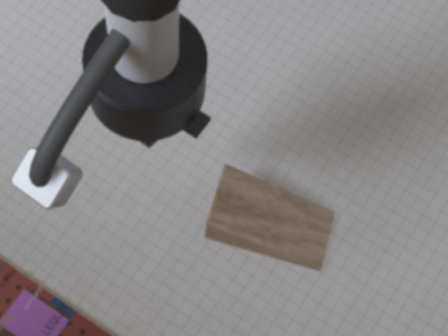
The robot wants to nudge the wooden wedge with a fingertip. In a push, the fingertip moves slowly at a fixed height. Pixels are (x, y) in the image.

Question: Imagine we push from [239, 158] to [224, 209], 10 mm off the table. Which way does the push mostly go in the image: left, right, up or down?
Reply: down

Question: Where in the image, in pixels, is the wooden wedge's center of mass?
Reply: [255, 215]

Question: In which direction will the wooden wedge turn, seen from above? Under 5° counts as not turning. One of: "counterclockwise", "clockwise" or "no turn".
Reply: counterclockwise
